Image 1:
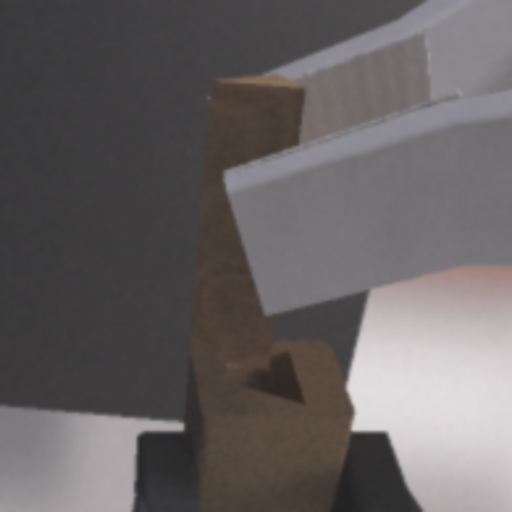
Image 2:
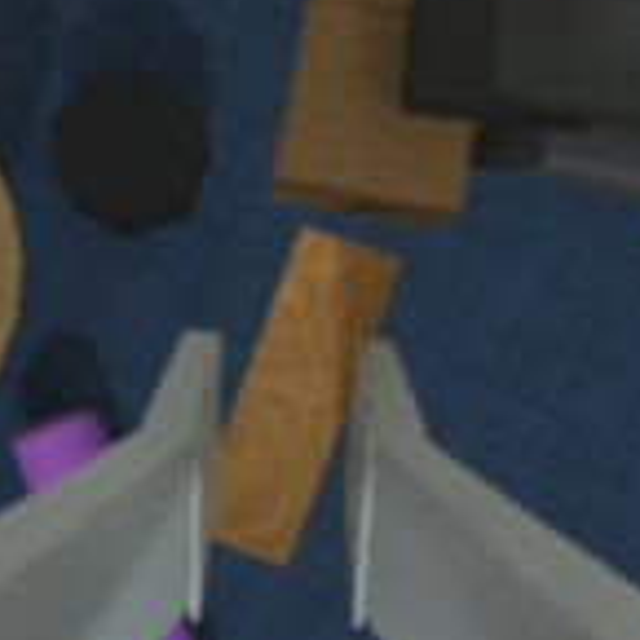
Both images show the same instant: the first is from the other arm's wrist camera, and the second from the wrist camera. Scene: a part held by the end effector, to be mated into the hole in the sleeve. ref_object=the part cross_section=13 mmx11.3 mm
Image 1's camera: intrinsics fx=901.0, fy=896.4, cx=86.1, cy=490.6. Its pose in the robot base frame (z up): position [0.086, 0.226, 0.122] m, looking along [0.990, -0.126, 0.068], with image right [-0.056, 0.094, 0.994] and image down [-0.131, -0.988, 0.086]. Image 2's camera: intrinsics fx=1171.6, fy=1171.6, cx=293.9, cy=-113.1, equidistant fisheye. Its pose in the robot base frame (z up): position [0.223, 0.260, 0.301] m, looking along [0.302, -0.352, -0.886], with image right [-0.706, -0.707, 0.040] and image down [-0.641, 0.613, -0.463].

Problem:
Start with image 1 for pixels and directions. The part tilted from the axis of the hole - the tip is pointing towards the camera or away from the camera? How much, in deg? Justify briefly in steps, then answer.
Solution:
Tip at [234, 354]
30 mm back along its center line: [255, 162]
If it were straight, that would be at [257, 173]
The difference has a component of 13.3 px away from the camera
At about 2.74 px/mm, that's 13.3 / 2.74 = 4.9 mm
Its back end leans asin(4.9 / 30) = 9° that way, so its tip points towards the camera
=> towards, 9°
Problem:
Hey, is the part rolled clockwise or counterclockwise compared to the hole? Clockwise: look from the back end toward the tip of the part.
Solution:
counterclockwise
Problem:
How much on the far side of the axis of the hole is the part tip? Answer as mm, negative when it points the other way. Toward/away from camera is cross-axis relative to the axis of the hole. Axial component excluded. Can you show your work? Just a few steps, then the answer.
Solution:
Image 1: tip at [234, 354], hole at [269, 376]
Image 2: tip at [353, 246], hole at [359, 205]
Let g be the gap along the axis, d the offset away from image 1's camera, and s the offset to the right in image 1
s ≈ -6.1 mm
In image 1 it looks 2.9 mm out along the axis: 0.83 g + 0.55 d + 0.01 s = 2.9
In image 2 it looks 0.2 mm across the axis (right is positive): -0.97 d + 0.26 s = 0.2
Solving: g = 4.8 mm, d = -1.8 mm
=> -1.8
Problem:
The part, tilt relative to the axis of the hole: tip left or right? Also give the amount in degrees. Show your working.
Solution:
Tip at [234, 354]
30 mm back along its center line: [255, 162]
If it were straight, that would be at [257, 173]
The difference has a component of 4.0 px left
At about 7.11 px/mm, that's 4.0 / 7.11 = 0.6 mm
Its back end leans asin(0.6 / 30) = 1° that way, so its tip points right
=> right, 1°
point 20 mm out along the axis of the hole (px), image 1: [286, 267]
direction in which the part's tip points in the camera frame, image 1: [-0.01, 0.85, 0.53]
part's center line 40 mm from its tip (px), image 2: [242, 537]
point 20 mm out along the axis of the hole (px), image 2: [329, 364]
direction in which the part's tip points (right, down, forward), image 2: [0.35, -0.87, 0.36]
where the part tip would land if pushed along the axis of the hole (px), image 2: [360, 210]
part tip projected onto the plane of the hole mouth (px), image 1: [231, 378]
